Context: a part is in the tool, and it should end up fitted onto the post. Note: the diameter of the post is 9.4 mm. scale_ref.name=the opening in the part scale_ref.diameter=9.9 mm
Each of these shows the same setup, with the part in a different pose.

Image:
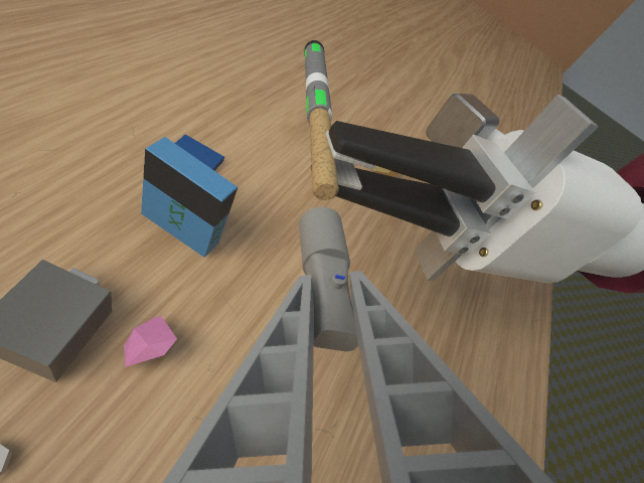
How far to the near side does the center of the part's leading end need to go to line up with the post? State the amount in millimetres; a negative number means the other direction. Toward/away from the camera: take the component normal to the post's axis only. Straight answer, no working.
-0.6
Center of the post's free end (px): (325, 191)
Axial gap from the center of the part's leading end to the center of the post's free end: 16.6 mm

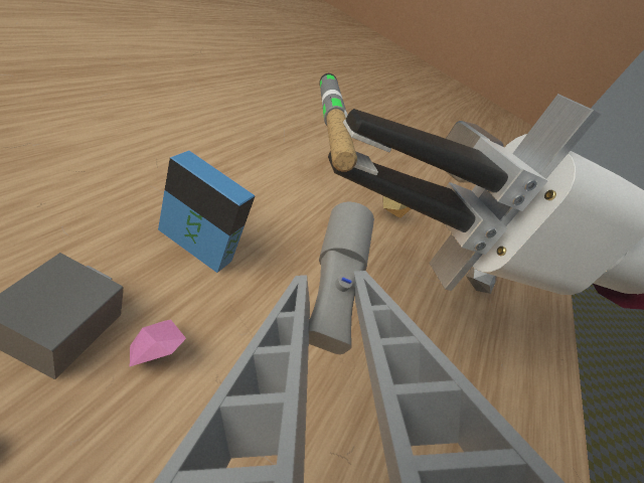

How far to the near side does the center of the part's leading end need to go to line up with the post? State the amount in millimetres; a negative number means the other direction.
7.3
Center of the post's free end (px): (344, 161)
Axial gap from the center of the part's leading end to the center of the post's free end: 28.5 mm

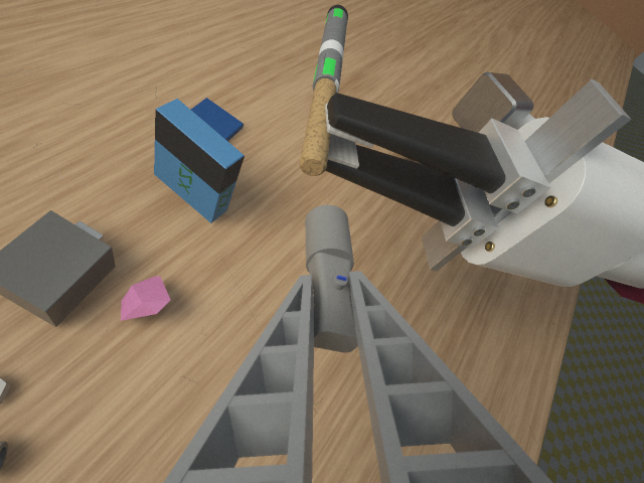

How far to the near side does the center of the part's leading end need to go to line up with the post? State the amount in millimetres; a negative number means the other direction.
6.2
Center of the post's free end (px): (312, 167)
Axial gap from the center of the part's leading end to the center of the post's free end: 18.0 mm

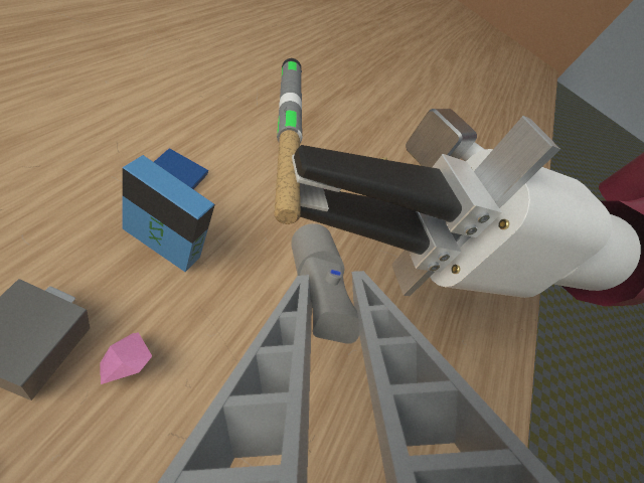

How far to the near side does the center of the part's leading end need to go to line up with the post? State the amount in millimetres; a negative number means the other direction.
-1.2
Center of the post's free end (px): (287, 216)
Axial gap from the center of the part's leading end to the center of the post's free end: 13.9 mm

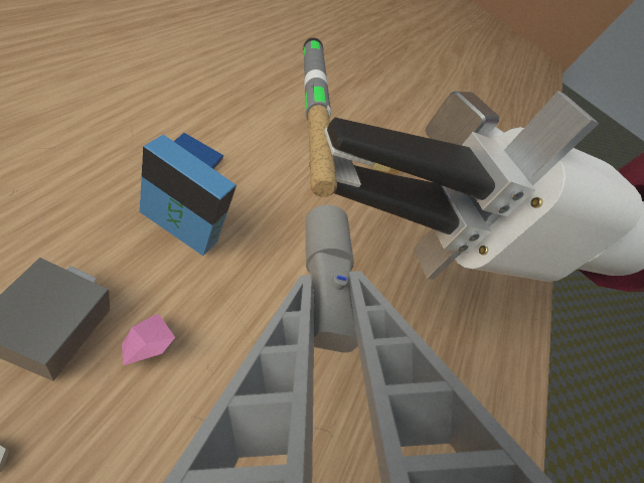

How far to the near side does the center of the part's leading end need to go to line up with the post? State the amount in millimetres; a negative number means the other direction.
0.0
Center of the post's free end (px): (324, 188)
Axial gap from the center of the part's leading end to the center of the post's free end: 16.6 mm
